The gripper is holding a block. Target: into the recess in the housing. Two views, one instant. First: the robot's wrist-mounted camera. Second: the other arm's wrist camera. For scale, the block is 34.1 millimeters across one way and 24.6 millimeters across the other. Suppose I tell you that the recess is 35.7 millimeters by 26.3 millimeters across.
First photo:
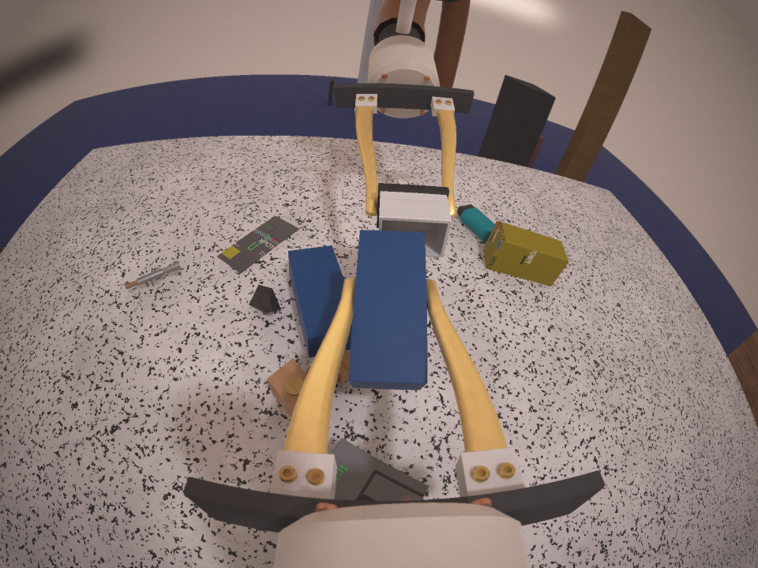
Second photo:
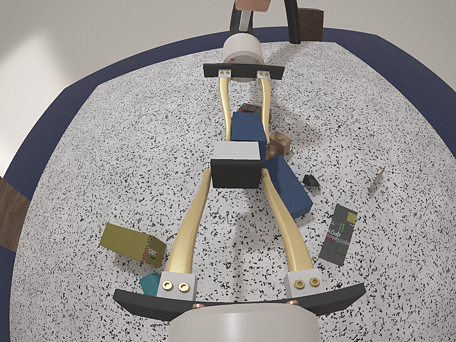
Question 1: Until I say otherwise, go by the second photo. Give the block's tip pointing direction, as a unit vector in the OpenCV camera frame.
[-0.04, 0.60, -0.80]
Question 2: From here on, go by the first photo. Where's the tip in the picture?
(391, 243)
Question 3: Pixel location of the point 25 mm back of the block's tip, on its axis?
(390, 283)
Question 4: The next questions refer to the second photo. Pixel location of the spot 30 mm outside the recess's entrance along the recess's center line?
(236, 134)
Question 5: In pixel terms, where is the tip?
(248, 151)
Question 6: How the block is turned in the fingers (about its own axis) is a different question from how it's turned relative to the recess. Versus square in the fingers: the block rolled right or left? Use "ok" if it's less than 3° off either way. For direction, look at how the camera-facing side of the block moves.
ok
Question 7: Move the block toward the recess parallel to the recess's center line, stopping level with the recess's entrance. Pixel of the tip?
(248, 154)
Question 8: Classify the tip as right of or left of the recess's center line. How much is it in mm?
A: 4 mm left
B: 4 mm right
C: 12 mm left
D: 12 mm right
D
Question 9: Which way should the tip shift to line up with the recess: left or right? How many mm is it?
12 mm left
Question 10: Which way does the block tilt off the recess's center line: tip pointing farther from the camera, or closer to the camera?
closer
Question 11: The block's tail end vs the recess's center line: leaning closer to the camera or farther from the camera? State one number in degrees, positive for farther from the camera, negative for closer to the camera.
11
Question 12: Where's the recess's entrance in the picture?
(236, 153)
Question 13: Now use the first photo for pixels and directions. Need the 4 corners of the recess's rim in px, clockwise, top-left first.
(382, 220), (448, 223), (440, 255), (380, 252)
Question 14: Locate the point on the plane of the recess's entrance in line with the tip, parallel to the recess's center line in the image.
(391, 238)
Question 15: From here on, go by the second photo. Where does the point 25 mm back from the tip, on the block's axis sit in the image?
(247, 139)
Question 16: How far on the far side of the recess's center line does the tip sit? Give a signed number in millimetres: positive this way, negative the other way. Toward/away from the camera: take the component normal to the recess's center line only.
1
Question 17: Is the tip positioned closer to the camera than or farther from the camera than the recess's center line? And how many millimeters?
1 mm farther
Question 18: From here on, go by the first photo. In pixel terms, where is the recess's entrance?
(413, 238)
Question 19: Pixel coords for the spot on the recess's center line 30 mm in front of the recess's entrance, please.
(415, 281)
